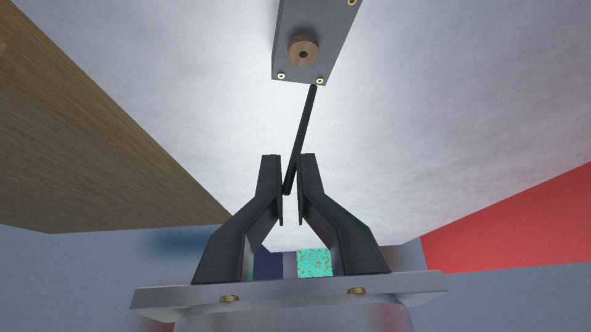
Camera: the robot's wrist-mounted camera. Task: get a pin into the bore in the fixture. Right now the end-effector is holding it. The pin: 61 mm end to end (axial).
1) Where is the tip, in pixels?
(313, 86)
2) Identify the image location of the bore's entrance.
(303, 54)
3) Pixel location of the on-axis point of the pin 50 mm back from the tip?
(291, 171)
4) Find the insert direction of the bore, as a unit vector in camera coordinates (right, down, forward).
[-0.05, -0.90, 0.43]
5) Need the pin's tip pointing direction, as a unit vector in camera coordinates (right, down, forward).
[0.22, -0.87, 0.44]
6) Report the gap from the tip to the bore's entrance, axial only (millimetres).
22 mm
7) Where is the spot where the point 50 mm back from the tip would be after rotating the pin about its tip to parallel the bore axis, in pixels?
(322, 174)
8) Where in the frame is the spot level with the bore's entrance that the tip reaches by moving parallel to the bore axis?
(311, 56)
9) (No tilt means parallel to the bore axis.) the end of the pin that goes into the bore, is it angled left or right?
right
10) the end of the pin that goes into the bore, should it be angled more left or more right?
left
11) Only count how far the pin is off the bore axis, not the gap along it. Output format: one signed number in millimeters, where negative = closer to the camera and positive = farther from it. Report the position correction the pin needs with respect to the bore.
-2
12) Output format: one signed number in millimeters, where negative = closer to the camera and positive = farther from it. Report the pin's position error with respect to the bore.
2
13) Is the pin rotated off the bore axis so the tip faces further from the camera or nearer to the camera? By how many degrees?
Further, 3°
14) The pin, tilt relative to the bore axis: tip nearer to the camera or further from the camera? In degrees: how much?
Further, 3°
